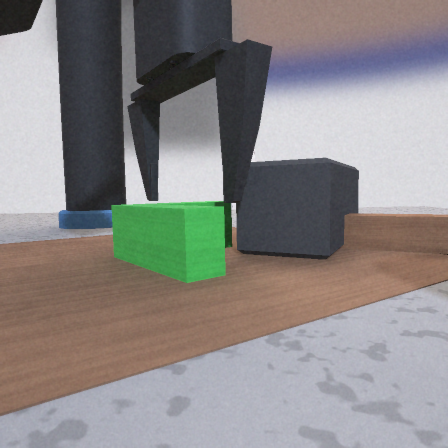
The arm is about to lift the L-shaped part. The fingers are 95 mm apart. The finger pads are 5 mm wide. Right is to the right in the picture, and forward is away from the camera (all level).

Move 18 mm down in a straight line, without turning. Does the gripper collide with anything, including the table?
No.
